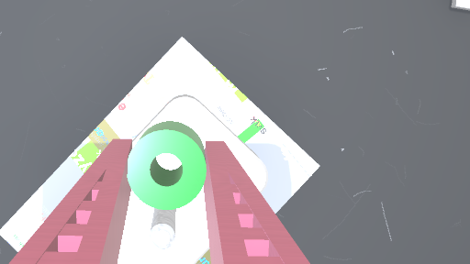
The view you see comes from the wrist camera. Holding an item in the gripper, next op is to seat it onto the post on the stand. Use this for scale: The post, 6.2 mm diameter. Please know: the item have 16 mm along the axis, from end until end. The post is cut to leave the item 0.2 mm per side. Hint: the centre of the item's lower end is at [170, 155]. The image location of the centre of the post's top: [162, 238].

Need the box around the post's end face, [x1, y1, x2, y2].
[154, 230, 169, 245]
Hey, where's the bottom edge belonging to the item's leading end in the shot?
[170, 190]
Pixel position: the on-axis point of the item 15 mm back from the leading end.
[166, 168]
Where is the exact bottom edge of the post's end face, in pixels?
[162, 245]
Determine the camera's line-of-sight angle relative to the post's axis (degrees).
18°
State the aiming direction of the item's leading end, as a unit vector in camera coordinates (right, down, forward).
[0.04, 0.02, 1.00]
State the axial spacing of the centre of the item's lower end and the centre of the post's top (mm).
3.3 mm
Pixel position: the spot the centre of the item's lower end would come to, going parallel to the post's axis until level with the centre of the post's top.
[170, 153]
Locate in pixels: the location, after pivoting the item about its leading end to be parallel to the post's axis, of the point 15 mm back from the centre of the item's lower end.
[168, 168]
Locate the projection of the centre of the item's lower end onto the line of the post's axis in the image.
[161, 242]
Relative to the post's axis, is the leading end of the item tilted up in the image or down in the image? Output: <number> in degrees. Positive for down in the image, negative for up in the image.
0
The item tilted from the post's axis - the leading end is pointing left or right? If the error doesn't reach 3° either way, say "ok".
ok
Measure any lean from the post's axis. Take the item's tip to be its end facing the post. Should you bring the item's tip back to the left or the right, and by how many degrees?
The left, 2°
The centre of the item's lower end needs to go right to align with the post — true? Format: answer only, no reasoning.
No
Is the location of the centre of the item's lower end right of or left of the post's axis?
Right
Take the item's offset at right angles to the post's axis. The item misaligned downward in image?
No
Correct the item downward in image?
Yes
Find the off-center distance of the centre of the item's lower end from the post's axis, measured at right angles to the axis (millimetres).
20.1 mm
